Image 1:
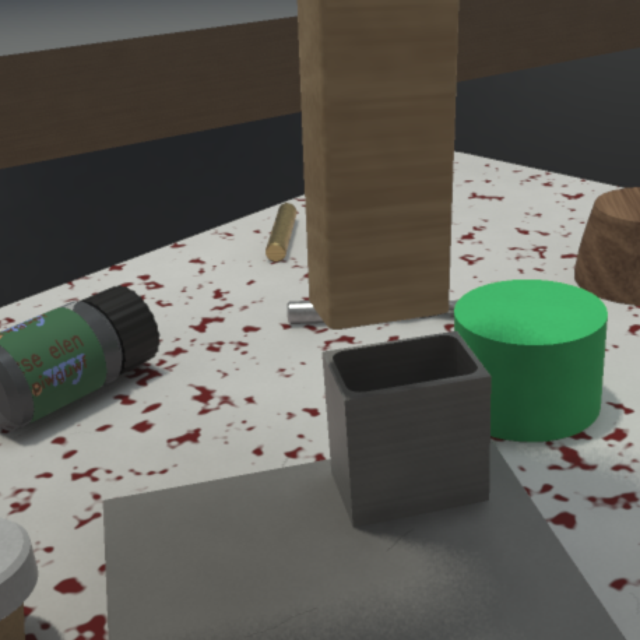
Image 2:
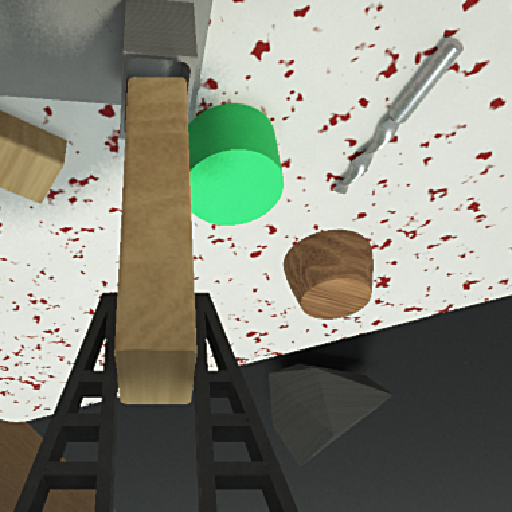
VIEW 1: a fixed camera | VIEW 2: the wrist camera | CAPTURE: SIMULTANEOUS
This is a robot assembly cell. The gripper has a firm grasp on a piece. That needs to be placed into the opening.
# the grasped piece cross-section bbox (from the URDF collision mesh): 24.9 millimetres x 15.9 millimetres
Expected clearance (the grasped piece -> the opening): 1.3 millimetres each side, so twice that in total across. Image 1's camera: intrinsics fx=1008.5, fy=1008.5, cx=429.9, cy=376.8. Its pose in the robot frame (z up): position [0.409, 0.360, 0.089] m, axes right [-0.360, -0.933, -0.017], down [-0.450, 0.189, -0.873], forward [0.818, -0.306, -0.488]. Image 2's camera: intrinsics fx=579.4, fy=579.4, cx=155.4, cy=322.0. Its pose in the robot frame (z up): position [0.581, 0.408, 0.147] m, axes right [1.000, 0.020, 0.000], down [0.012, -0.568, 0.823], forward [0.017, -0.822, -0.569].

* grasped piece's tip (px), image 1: (378, 305)
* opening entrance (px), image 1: (404, 362)
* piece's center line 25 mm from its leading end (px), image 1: (378, 183)
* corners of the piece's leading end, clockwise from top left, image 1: (306, 298), (421, 282), (451, 312), (330, 331)
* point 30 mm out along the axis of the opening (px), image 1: (399, 224)
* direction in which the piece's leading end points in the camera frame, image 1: [-0.02, 0.88, 0.48]
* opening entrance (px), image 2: (155, 101)
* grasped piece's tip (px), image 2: (157, 115)
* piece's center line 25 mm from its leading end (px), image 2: (156, 177)
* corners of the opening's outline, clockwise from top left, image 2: (127, 56), (192, 62), (180, 140), (123, 136)
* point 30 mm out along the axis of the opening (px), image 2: (155, 167)
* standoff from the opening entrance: 13.7 mm
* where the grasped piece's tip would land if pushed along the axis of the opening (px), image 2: (157, 87)
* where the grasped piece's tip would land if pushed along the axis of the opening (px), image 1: (381, 366)
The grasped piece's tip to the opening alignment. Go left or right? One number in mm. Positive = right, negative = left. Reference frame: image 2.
-0.4
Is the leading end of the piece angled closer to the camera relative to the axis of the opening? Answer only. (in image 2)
yes
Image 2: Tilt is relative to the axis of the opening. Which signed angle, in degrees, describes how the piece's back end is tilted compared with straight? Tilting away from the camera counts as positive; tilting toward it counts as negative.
+2°
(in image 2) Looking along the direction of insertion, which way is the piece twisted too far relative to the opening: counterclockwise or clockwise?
counterclockwise
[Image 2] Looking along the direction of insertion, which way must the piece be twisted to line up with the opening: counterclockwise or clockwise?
clockwise
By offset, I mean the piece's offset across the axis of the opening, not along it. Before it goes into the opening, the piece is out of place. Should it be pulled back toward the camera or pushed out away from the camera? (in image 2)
Pushed out
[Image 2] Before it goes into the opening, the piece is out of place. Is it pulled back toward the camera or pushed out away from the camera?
Pulled back
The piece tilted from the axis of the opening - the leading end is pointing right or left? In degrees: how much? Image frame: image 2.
0°
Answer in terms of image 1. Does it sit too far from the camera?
No.
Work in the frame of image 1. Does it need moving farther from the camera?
Yes.
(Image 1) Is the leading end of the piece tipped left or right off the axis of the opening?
left
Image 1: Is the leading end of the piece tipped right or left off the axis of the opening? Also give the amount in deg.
2° left
